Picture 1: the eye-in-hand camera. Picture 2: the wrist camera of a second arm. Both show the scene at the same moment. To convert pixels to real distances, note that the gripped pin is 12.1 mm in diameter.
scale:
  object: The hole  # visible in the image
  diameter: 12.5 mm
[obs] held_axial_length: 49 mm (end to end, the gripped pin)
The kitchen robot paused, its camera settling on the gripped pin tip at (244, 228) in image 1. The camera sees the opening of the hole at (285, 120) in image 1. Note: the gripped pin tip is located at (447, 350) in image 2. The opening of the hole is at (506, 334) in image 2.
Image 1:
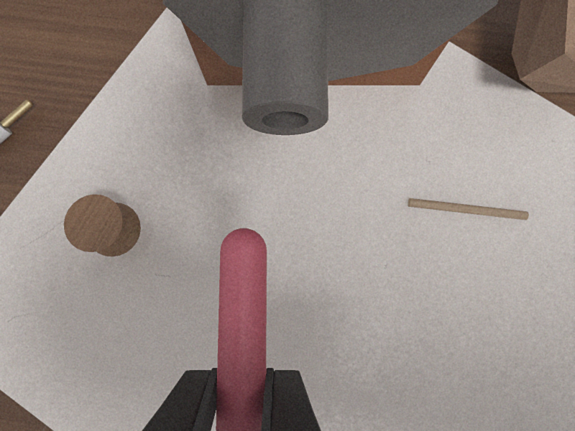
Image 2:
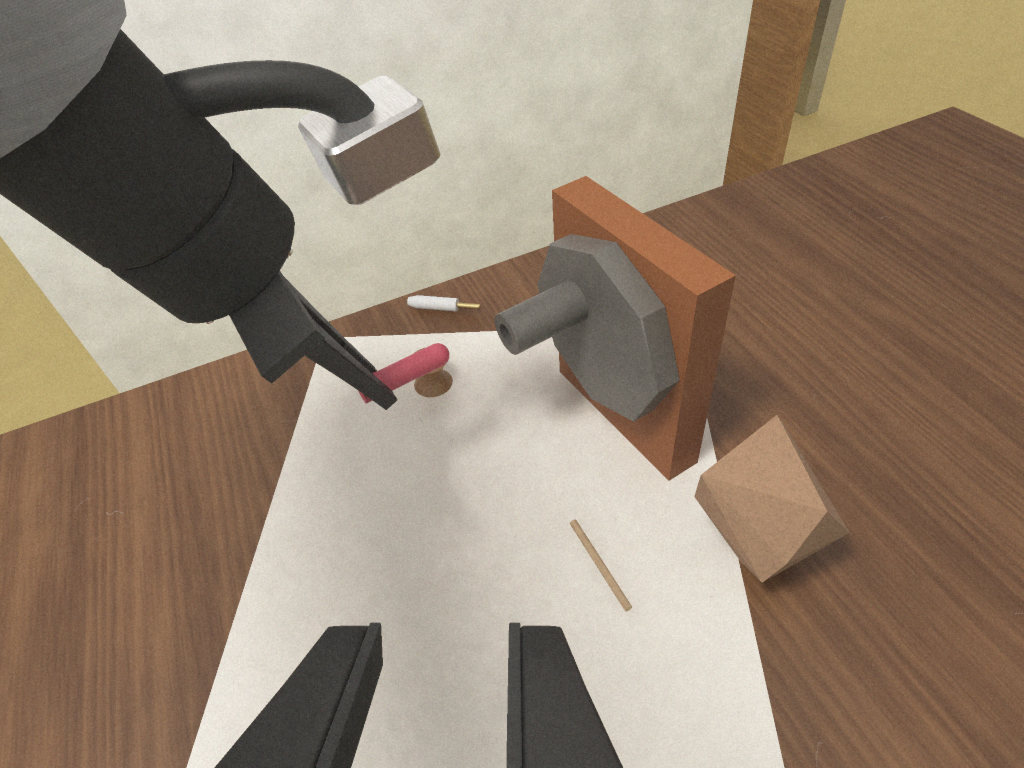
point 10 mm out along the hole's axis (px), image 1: (285, 156)
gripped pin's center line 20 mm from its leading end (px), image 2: (413, 367)
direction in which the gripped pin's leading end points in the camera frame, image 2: [0.84, -0.44, 0.32]
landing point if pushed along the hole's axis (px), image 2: (495, 326)
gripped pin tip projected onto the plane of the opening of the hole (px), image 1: (245, 123)
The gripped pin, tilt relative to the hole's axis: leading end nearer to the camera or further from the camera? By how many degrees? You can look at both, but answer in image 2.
0°
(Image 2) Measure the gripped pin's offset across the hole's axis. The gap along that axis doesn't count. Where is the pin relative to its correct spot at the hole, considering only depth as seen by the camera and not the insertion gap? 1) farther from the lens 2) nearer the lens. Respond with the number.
1
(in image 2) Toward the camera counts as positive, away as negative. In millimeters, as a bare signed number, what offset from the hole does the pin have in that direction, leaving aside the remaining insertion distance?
-9
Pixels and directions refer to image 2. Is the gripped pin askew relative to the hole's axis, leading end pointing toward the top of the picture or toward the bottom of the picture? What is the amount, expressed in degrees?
0°
